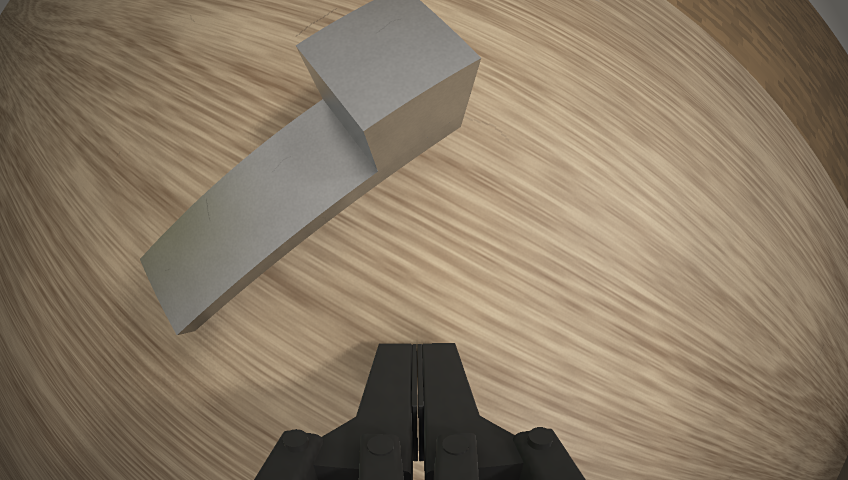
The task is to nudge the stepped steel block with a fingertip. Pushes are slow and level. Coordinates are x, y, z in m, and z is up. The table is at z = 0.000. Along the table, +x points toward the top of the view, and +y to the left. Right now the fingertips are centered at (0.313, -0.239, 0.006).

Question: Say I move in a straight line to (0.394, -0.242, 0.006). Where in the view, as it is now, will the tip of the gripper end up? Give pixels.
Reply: (427, 97)

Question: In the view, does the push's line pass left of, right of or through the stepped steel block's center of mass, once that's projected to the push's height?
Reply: Right of it

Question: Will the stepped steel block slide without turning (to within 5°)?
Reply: No.

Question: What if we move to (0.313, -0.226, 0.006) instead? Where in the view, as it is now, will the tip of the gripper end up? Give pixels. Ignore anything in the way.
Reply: (373, 370)

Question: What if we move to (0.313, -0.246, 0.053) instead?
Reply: (468, 452)

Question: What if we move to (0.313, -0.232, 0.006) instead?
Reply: (394, 371)
